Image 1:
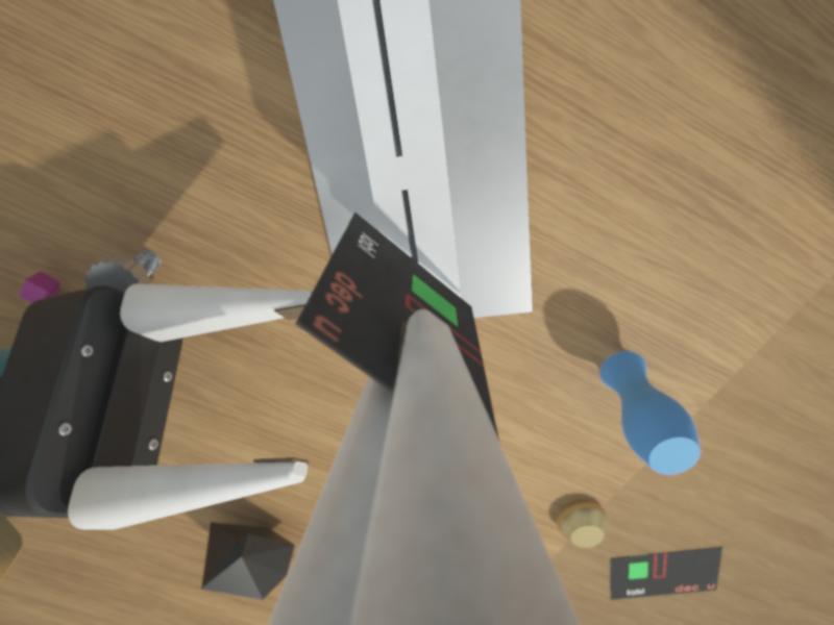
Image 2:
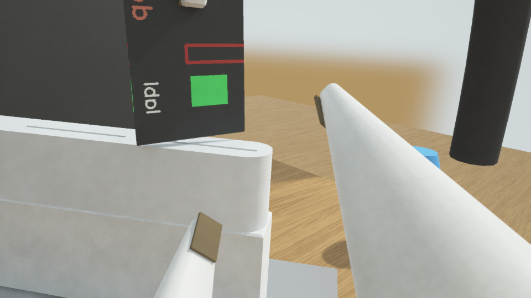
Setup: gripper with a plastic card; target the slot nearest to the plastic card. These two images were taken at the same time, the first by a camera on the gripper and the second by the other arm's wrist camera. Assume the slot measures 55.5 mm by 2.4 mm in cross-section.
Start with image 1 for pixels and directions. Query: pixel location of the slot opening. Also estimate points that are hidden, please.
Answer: x=415, y=265
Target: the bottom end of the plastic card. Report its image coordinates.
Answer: x=415, y=261
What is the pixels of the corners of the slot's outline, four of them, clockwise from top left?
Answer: x=400, y=190, x=407, y=189, x=428, y=330, x=422, y=331
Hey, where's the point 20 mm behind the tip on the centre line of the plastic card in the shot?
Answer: x=413, y=282
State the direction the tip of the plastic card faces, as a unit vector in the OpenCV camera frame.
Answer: [0.01, -0.42, 0.91]
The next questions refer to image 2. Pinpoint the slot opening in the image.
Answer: x=200, y=144
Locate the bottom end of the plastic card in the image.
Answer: x=194, y=138
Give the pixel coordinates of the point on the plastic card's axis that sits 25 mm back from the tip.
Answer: x=192, y=85
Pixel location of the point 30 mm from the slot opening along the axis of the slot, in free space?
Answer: x=200, y=81
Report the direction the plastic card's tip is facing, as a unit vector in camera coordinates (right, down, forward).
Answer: [0.00, 0.96, 0.27]
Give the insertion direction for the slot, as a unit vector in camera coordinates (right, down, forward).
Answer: [-0.06, 0.96, 0.29]
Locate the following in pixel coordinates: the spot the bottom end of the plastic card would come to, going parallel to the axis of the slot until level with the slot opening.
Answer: x=194, y=144
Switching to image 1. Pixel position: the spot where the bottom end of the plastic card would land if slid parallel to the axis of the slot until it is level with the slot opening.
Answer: x=415, y=258
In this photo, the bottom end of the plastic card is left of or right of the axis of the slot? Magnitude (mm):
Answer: 0 mm
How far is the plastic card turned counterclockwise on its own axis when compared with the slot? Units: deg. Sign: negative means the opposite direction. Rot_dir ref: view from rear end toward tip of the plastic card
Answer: 42
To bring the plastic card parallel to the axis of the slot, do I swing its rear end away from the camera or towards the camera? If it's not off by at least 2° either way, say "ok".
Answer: away
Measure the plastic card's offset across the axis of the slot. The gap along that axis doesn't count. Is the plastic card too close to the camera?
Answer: Yes.
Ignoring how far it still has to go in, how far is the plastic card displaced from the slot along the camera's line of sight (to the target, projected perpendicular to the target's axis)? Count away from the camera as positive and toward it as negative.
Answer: -3 mm
